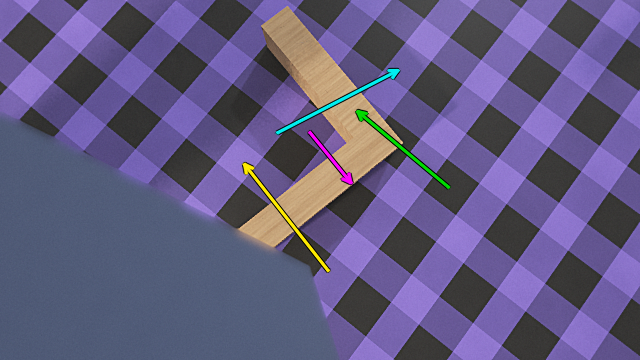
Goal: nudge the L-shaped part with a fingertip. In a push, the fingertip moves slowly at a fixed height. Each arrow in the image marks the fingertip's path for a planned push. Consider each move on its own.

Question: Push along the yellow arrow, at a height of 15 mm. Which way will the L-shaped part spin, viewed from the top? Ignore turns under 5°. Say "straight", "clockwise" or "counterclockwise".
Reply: clockwise

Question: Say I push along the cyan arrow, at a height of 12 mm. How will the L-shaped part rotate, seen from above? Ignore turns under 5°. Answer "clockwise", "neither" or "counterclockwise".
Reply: clockwise
